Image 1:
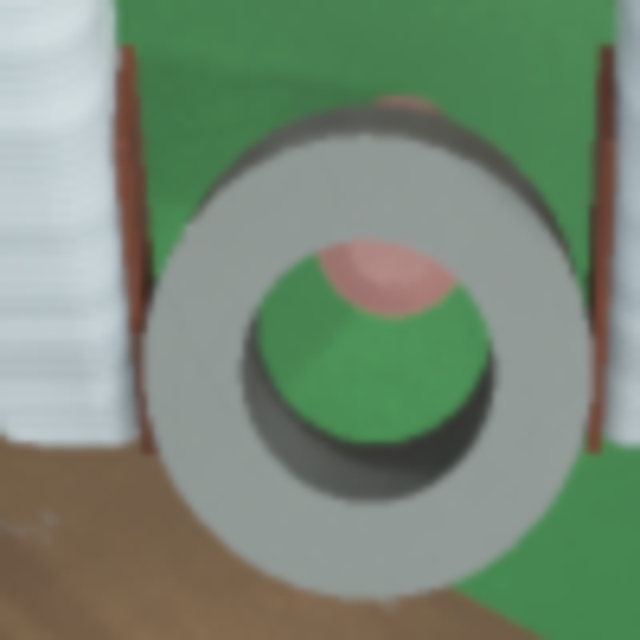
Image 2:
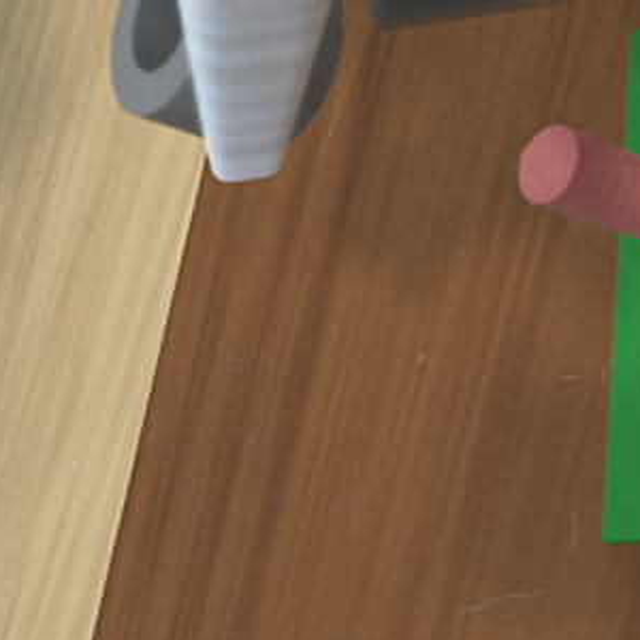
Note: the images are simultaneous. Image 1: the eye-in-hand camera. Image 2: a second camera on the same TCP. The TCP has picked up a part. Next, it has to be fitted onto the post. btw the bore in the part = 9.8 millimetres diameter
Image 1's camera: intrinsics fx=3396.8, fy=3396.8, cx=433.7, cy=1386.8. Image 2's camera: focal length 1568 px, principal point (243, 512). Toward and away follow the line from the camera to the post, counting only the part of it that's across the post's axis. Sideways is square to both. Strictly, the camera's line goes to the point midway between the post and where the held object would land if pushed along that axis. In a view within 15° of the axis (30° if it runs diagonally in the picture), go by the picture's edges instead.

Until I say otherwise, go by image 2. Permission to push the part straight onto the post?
Yes. It's lined up and straight, so push it straight on.
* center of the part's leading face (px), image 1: (374, 323)
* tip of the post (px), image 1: (393, 238)
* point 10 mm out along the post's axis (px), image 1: (390, 265)
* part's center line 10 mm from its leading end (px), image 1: (369, 361)
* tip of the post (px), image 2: (535, 160)
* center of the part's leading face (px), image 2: (285, 60)
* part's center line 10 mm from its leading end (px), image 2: (191, 25)
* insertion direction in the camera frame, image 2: [0.82, 0.14, 0.56]
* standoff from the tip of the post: 0.0314 m
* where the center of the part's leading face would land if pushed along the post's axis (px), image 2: (537, 154)
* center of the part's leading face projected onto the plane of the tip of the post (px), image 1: (385, 228)
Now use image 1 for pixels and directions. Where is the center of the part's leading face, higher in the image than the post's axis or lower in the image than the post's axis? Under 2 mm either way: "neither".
neither
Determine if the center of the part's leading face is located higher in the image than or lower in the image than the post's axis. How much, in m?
higher, 0.0005 m
